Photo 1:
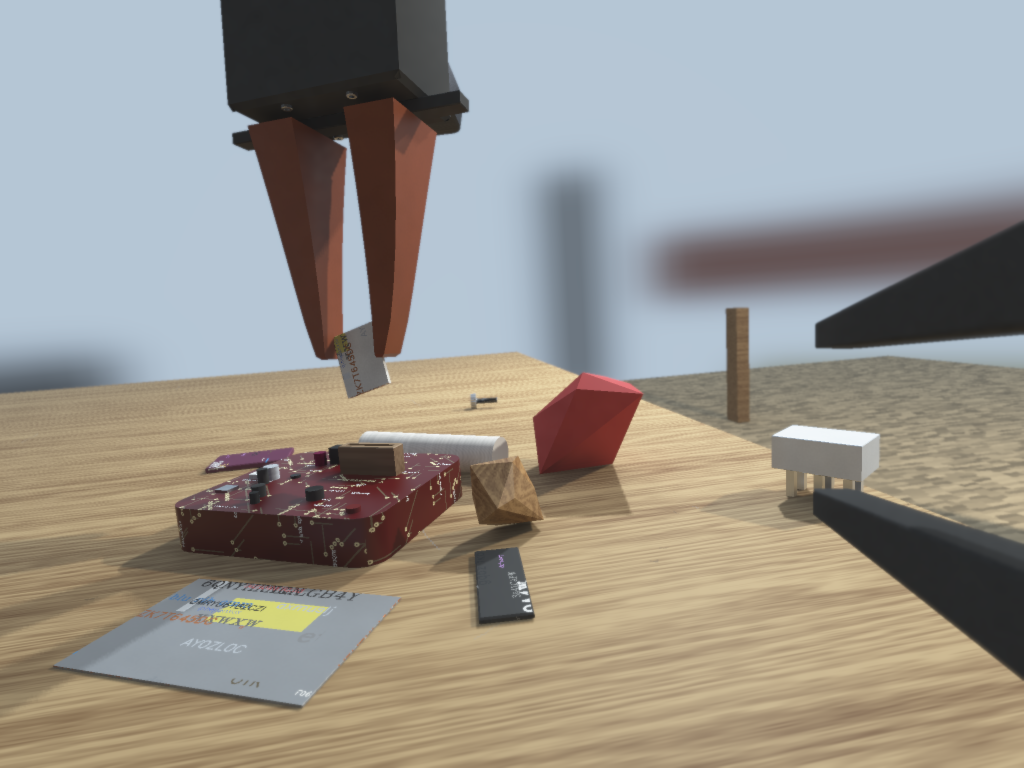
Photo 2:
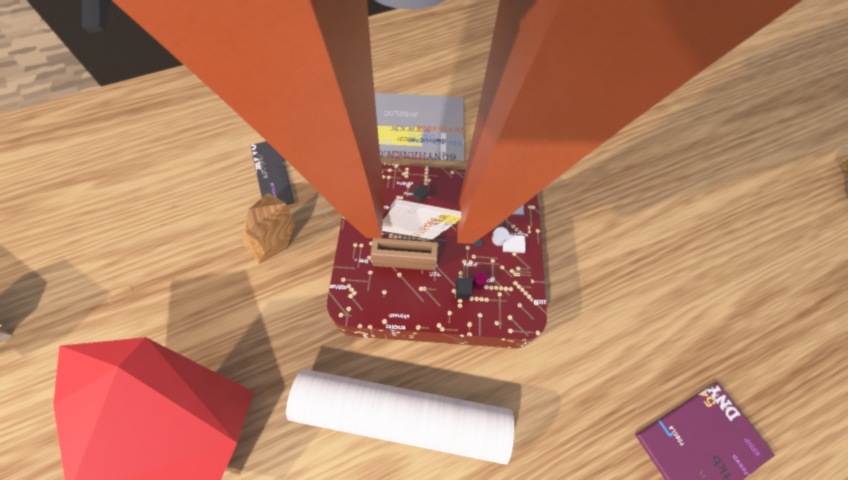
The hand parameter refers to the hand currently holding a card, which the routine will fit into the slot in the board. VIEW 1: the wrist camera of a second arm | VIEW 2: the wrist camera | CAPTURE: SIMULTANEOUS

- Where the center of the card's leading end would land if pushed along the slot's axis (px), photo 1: (374, 442)
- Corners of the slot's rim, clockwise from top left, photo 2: (377, 242), (432, 246), (431, 253), (376, 249)
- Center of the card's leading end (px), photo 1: (369, 391)
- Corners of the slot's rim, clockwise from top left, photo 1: (345, 445), (349, 443), (395, 444), (391, 446)
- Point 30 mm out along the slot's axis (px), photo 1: (363, 383)
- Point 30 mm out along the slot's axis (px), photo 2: (403, 215)

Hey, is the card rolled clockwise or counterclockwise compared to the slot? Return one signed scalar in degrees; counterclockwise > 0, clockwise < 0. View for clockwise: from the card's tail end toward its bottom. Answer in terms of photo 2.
+1

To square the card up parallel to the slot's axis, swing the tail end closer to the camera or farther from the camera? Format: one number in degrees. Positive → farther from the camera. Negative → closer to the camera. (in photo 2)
+13
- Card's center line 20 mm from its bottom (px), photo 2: (419, 218)
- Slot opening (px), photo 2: (404, 248)
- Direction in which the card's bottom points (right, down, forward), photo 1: [0.29, 0.95, -0.14]

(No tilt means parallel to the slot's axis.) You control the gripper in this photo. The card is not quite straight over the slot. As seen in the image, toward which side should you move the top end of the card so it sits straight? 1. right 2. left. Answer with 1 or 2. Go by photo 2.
2

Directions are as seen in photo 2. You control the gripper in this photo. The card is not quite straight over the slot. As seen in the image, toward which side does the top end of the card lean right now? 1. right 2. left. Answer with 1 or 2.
1

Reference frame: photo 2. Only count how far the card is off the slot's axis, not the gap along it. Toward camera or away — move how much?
5.0 mm away from the camera.

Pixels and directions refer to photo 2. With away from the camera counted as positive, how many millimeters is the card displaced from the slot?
-5.0 mm
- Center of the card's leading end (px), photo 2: (404, 232)
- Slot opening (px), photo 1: (370, 444)
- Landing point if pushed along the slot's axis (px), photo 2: (404, 257)

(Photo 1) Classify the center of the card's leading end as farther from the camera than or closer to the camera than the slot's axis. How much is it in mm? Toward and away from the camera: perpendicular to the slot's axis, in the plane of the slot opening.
4.5 mm farther

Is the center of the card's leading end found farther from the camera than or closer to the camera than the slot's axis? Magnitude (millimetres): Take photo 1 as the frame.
4.5 mm farther
